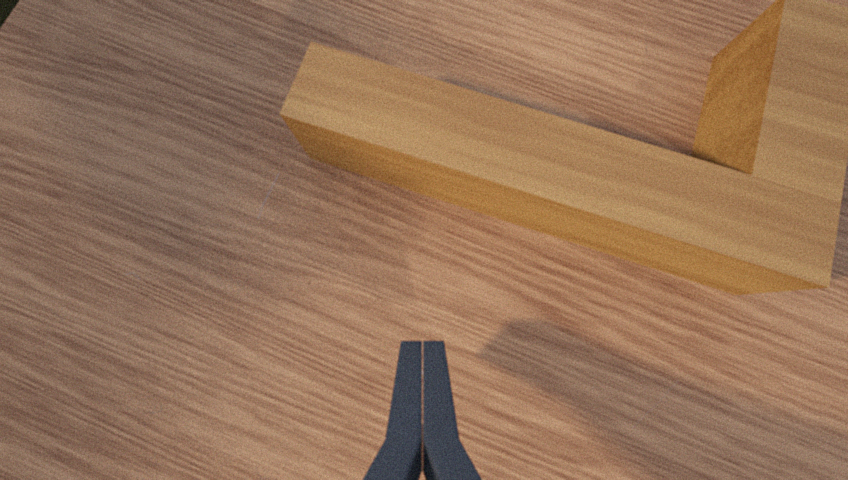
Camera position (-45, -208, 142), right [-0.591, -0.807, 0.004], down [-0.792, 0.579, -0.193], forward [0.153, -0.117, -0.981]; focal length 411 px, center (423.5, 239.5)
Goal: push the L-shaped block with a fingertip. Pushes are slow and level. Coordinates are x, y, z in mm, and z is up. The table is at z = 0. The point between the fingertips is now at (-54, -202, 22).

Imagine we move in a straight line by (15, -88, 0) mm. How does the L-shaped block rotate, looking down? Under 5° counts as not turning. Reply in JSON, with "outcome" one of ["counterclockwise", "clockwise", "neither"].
{"outcome": "neither"}

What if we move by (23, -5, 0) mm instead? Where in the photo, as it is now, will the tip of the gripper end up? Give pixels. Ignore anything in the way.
(391, 280)

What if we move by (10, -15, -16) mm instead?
(442, 300)

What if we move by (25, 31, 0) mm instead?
(282, 350)

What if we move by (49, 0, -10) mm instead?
(332, 227)

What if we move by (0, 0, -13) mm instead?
(422, 354)
